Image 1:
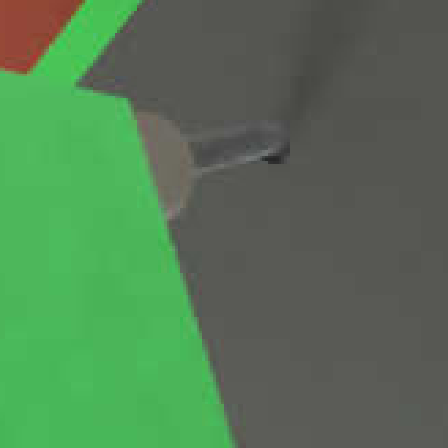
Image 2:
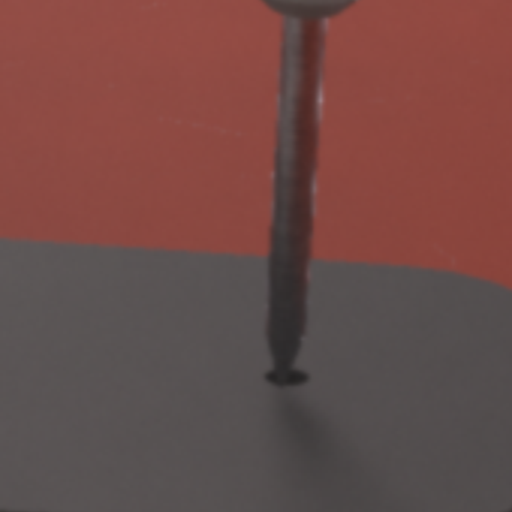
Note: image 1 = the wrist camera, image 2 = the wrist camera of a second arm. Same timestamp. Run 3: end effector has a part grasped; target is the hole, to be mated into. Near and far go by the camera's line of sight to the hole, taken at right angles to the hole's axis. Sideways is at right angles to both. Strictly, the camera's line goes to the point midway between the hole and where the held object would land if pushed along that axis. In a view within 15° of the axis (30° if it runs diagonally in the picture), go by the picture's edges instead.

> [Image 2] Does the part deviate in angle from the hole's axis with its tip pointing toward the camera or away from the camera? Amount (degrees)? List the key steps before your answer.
Tip at (281, 386)
30 mm back along its center line: (300, 85)
If it were straight, that would be at (289, 75)
The difference has a component of 8.2 px toward the camera
At about 3.03 px/mm, that's 8.2 / 3.03 = 2.7 mm
Its tail end leans asin(2.7 / 30) = 5° that way, so its tip points away from the camera
Final answer: Away, 5 degrees
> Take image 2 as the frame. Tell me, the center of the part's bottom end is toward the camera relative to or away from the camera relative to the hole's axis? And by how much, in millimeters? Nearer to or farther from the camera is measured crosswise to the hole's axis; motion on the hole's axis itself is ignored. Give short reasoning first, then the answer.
Image 2: tip at (281, 386), hole at (286, 377)
Image 1: tip at (286, 132), hole at (272, 146)
Let g be the gap along the axis, d the offset away from image 2's camera, and s the offset to the right in image 2
s ≈ -0.5 mm
In image 2 it looks -0.9 mm out along the axis: 0.92 g + 0.39 d = -0.9
In image 1 it looks -2.3 mm out along the axis: 0.42 g + 0.82 d + 0.39 s = -2.3
Solving: g = 0.1 mm, d = -2.6 mm
Final answer: Toward, 2.6 mm
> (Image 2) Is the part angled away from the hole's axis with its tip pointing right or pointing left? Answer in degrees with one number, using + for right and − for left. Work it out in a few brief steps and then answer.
Tip at (281, 386)
30 mm back along its center line: (300, 85)
If it were straight, that would be at (289, 75)
The difference has a component of 11.6 px right
At about 11.34 px/mm, that's 11.6 / 11.34 = 1.0 mm
Its tail end leans asin(1.0 / 30) = 2° that way, so its tip points left
Final answer: -2
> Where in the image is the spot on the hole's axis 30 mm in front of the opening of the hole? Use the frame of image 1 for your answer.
(162, 200)
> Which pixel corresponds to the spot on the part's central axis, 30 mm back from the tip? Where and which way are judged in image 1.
(184, 157)
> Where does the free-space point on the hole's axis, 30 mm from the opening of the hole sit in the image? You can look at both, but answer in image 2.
(294, 69)
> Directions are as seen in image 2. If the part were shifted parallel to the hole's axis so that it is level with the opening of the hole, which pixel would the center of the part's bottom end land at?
(281, 388)
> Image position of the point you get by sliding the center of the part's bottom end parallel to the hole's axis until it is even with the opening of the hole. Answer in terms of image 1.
(287, 132)
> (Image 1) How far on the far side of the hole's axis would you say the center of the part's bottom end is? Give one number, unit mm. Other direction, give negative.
-2.7
